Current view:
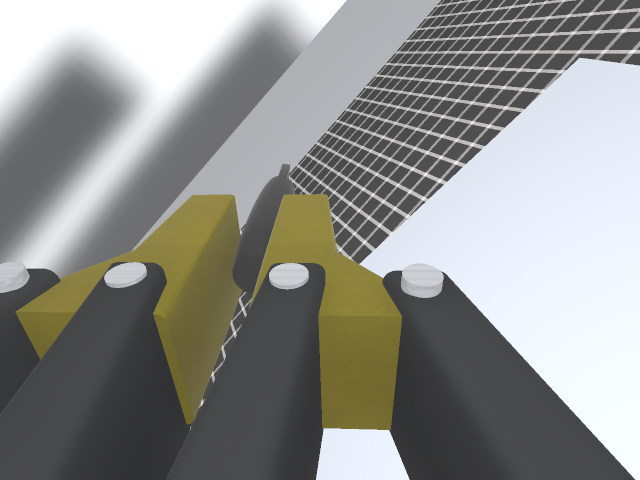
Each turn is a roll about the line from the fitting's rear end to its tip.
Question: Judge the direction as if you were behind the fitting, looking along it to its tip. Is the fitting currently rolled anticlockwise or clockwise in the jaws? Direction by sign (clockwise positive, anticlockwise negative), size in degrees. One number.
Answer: 9.2

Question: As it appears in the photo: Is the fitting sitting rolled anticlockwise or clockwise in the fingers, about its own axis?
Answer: clockwise
